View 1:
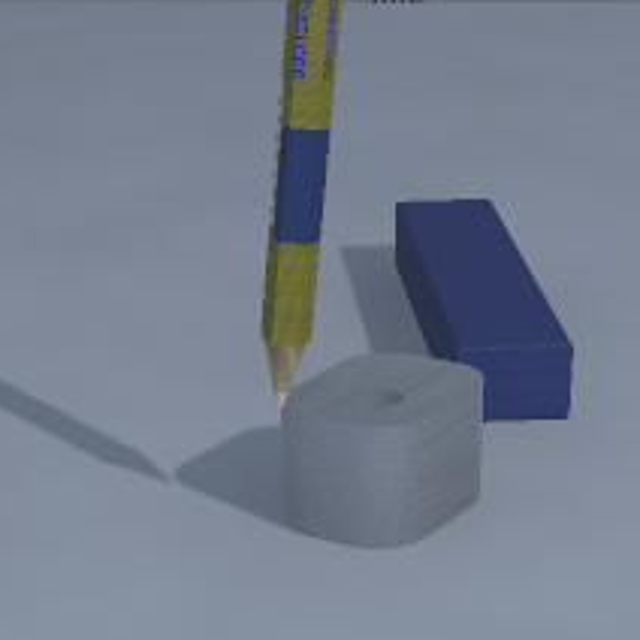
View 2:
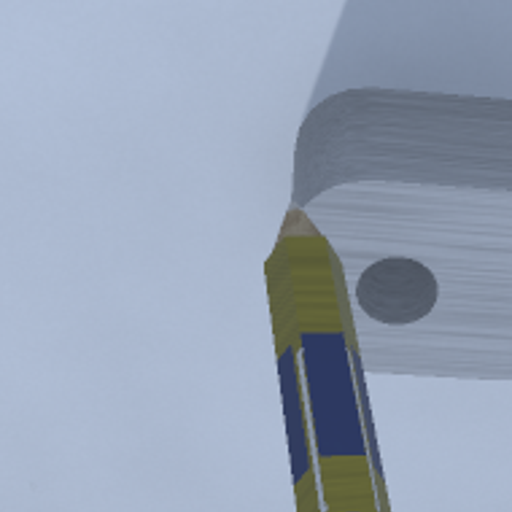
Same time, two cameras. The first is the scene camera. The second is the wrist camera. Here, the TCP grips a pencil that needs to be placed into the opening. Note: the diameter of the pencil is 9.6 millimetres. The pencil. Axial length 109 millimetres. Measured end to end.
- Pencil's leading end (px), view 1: (279, 407)
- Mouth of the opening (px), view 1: (375, 397)
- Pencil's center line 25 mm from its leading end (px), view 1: (291, 274)
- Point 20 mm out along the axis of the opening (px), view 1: (376, 295)
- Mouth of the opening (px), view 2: (397, 291)
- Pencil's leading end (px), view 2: (293, 204)
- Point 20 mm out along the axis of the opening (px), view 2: (400, 384)
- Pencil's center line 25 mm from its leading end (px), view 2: (313, 326)
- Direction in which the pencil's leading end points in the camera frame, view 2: [-0.18, -0.66, 0.73]
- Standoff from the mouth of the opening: 0.2 mm
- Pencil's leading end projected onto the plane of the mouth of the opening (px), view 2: (293, 203)
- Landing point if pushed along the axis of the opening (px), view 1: (279, 408)
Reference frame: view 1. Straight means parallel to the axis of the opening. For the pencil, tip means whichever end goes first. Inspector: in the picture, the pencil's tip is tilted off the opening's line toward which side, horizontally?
Left
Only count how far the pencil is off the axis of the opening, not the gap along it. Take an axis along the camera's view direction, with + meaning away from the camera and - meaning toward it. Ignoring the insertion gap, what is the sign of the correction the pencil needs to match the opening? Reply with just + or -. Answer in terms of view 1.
+
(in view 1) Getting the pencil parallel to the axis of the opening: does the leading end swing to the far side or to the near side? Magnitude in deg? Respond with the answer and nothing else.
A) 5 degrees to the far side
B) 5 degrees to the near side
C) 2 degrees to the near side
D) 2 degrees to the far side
A
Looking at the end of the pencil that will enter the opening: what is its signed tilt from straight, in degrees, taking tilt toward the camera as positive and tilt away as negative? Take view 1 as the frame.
5°
